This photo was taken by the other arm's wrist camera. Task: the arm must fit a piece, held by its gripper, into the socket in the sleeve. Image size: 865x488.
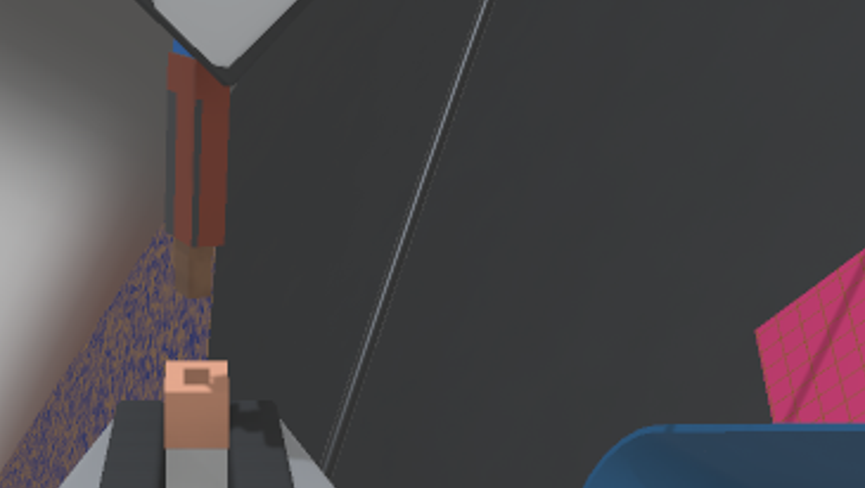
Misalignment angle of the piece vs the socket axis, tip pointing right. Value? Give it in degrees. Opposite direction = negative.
-1.6

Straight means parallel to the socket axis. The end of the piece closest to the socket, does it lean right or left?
It leans left.

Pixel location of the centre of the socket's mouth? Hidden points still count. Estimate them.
(196, 376)

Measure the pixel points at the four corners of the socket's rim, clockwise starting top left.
(183, 368), (209, 368), (210, 384), (183, 384)

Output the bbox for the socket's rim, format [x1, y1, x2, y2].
[183, 368, 210, 384]

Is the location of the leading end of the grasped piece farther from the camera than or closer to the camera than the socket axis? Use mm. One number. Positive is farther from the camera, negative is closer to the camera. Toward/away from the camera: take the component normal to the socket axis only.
-3.1

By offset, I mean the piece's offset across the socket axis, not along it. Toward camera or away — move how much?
3.1 mm away from the camera.

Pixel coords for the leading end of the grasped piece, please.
(192, 293)

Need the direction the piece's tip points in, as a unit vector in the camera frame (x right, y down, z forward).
[-0.03, 0.92, 0.40]

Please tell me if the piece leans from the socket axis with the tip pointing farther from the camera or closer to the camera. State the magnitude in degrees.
closer, 4.6°

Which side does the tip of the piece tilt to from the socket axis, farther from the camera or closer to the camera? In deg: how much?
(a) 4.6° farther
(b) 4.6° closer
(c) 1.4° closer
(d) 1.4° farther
b

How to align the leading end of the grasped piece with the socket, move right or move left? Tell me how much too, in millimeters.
right, 0.5 mm

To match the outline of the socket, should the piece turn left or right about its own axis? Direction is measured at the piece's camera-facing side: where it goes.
left

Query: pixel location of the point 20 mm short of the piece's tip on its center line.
(197, 96)

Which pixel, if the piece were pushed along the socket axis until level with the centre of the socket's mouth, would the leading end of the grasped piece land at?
(192, 387)
